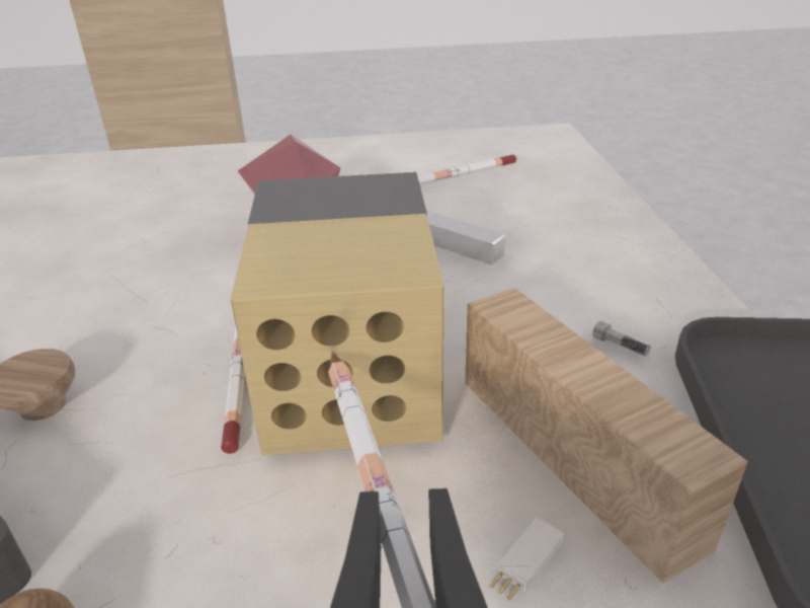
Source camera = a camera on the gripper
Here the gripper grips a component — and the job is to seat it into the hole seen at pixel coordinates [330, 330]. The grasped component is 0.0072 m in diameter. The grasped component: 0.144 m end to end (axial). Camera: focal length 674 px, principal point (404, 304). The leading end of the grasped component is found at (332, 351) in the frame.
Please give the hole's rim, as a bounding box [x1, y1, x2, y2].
[311, 315, 349, 346]

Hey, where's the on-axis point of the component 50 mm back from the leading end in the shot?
(357, 426)

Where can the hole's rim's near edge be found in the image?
(330, 315)

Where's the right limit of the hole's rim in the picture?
(349, 331)

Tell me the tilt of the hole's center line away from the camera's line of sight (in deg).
35°

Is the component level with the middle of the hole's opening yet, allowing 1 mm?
Yes

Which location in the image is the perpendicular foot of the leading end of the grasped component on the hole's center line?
(330, 331)

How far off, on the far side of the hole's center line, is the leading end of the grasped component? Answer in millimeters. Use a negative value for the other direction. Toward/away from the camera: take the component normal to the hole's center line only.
9.1

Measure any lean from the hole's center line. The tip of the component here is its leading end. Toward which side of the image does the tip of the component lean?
Left

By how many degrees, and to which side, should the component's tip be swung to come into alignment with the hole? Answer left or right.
9 degrees, right

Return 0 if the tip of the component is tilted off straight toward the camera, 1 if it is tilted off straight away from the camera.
1

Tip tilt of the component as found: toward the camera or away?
As found, the tip is tilted 10° away from the camera.
